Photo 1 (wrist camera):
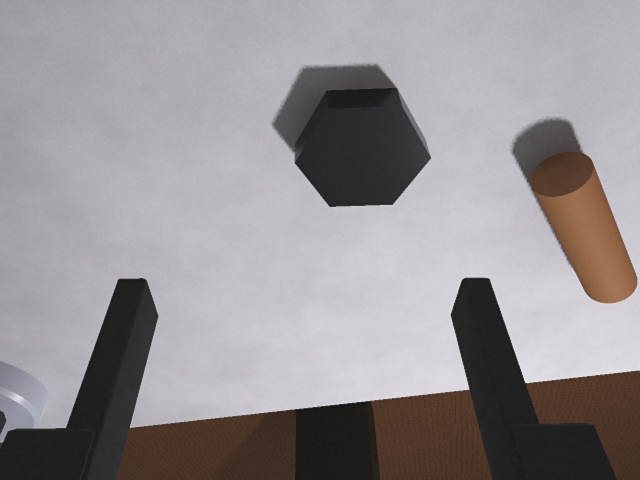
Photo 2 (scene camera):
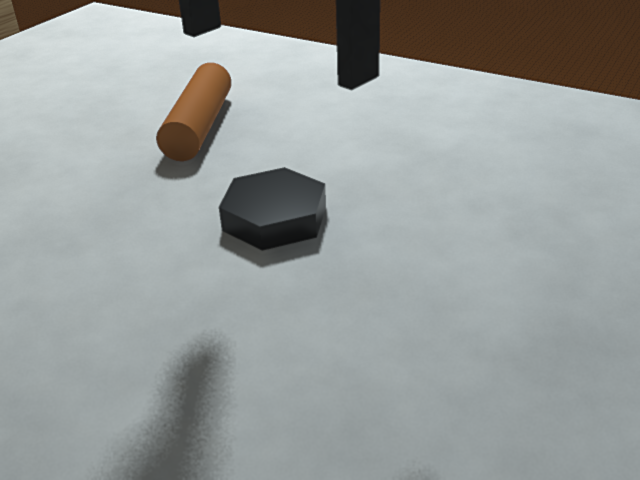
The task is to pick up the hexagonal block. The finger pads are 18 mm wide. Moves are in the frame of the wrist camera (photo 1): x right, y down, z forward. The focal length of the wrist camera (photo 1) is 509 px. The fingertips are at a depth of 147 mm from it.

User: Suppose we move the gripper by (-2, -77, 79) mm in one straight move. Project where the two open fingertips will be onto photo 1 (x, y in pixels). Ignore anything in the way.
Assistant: (207, 102) and (403, 104)

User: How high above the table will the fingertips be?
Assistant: -7 mm

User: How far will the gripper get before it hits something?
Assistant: About 89 mm
